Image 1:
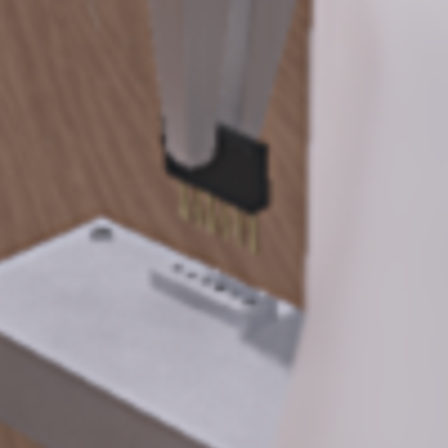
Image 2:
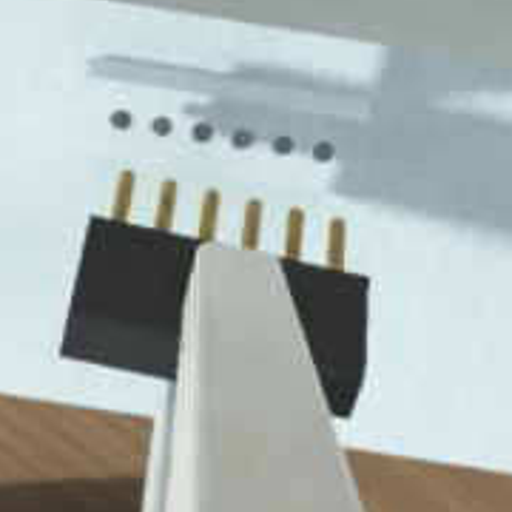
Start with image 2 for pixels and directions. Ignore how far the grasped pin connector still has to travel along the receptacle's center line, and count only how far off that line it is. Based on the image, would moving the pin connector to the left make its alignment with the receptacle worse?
No

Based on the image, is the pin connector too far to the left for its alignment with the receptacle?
No

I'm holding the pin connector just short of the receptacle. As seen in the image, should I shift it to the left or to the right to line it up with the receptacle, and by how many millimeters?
To the left, 1.4 mm

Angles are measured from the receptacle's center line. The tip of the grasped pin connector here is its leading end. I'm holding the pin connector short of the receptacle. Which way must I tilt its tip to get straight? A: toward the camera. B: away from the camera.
B

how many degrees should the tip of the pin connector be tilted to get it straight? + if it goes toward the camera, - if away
-5.8°

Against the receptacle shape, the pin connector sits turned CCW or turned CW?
CW

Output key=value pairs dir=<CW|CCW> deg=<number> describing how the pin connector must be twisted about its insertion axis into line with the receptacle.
dir=CCW deg=4.0

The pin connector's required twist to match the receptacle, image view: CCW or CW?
CCW
